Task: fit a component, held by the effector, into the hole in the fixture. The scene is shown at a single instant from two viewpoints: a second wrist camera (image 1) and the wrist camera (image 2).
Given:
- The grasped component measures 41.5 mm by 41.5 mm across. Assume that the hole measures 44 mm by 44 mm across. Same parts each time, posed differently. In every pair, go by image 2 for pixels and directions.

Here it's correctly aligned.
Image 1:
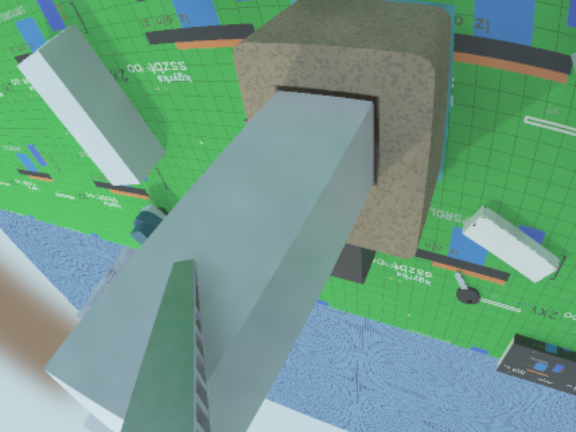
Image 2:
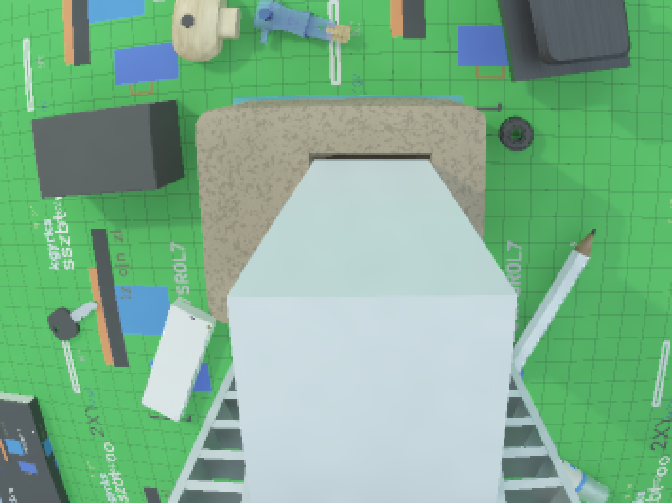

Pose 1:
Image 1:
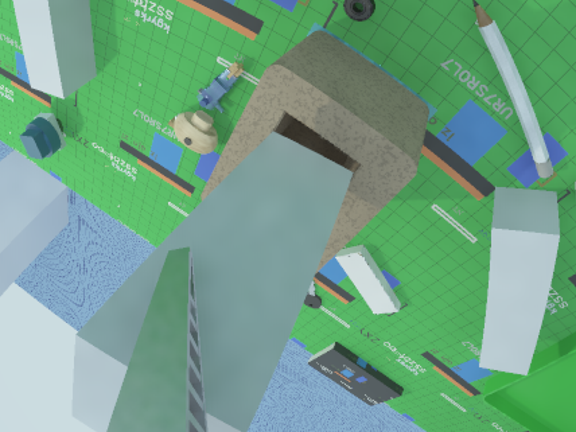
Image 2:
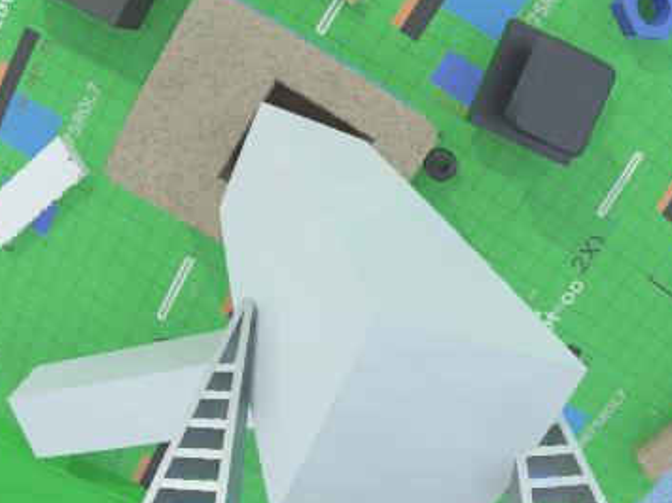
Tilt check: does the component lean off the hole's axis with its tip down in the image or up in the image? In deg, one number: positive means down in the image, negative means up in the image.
-6
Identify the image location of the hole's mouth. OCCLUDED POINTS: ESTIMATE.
(295, 159)
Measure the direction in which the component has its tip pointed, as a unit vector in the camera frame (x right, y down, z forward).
[-0.29, -0.43, 0.85]
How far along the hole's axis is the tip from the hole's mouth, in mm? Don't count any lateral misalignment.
15.8 mm

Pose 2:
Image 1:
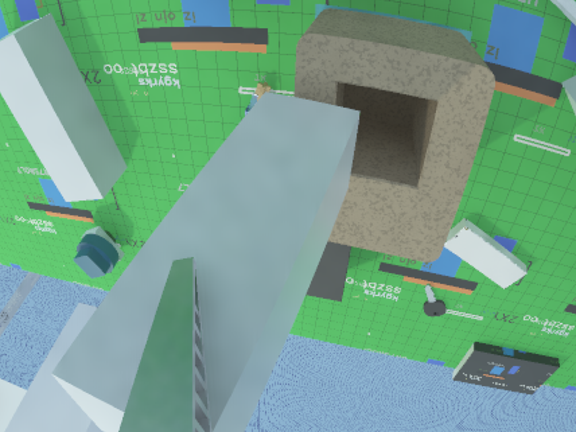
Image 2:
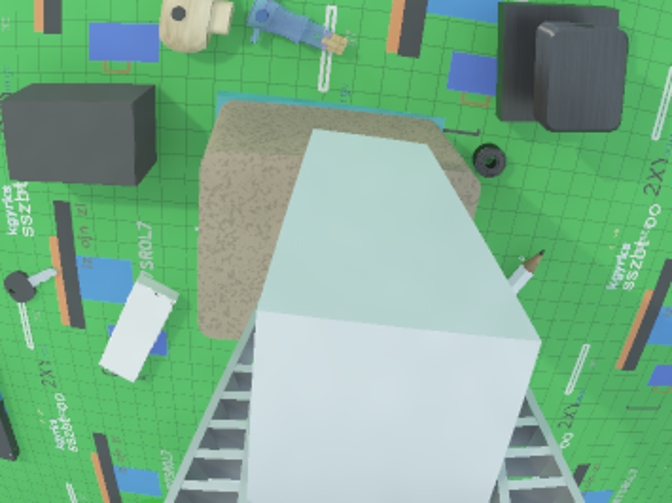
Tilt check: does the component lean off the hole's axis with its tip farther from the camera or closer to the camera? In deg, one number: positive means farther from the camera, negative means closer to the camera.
9
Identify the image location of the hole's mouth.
(362, 257)
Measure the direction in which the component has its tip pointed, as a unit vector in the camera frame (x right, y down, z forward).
[-0.05, -0.38, 0.92]
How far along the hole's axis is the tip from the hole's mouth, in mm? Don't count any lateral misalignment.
6.3 mm

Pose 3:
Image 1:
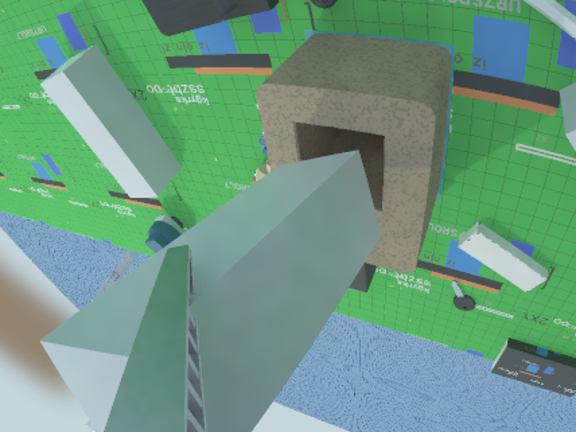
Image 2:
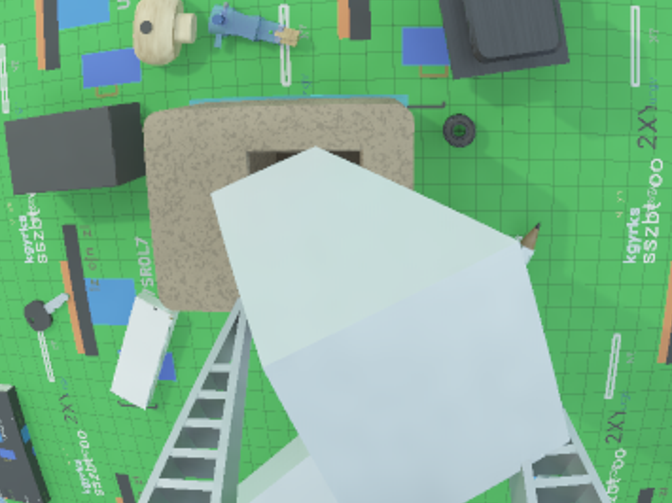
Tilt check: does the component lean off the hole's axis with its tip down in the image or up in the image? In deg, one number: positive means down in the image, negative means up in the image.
1
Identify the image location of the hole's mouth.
(305, 207)
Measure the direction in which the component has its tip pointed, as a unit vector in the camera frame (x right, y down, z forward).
[-0.31, -0.27, 0.91]
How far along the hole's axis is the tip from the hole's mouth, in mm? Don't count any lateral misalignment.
18.5 mm

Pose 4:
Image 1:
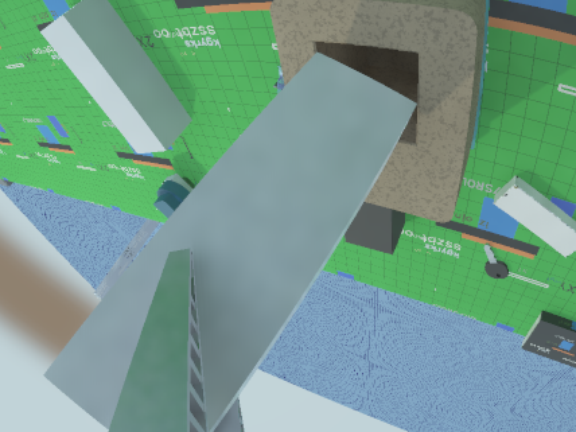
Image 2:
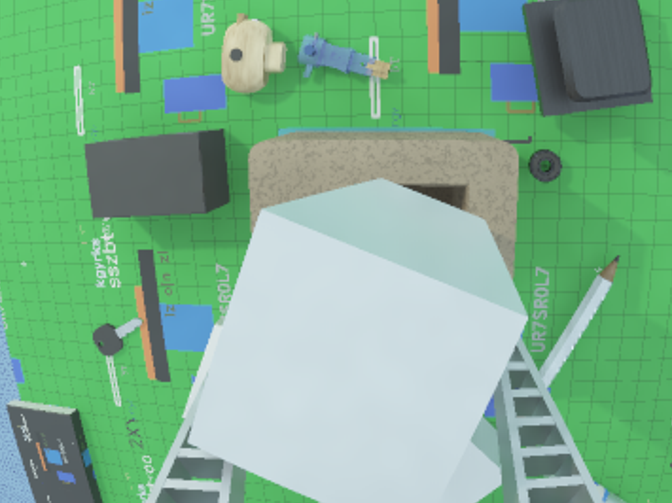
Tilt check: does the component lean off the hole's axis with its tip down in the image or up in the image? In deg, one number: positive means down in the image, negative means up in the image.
5
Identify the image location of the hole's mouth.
(411, 240)
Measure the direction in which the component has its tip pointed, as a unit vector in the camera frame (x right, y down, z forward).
[0.12, -0.16, 0.98]
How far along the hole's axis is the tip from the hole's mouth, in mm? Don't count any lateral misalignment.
18.0 mm
